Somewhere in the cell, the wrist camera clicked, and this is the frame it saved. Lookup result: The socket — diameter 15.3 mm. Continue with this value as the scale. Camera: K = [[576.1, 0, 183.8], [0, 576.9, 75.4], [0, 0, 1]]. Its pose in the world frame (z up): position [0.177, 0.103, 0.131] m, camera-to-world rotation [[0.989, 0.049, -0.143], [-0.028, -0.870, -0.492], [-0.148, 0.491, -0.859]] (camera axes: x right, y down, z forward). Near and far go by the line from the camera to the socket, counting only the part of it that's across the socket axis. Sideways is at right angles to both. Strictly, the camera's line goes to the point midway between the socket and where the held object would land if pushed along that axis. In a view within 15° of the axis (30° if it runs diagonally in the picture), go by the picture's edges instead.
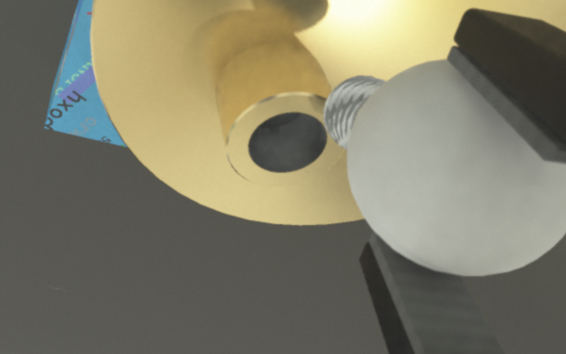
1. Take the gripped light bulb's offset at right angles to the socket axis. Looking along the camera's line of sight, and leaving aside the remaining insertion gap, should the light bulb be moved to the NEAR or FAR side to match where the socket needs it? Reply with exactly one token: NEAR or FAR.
FAR
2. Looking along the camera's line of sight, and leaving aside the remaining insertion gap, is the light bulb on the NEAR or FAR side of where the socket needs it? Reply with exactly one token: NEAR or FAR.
NEAR
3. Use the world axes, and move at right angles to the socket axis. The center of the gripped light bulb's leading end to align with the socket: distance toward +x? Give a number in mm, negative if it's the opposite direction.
-11.4
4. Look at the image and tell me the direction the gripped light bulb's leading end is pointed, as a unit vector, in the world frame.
[-0.26, -0.35, -0.90]
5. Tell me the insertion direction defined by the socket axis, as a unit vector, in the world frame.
[-0.21, 0.09, -0.97]
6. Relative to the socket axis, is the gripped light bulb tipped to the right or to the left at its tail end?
right
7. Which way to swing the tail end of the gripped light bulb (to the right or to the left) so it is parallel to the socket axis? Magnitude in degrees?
13° left
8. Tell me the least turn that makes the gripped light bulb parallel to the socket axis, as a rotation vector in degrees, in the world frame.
[25, -4, -6]
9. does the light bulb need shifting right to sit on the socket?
no
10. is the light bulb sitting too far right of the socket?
yes
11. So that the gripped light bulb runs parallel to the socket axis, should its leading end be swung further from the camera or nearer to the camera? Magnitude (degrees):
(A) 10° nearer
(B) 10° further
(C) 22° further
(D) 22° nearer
D
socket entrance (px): (287, 143)
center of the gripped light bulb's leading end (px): (358, 112)
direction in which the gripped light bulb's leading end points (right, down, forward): [-0.11, -0.15, 0.98]
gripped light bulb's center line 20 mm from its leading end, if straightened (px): (400, 194)
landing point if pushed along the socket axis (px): (353, 102)
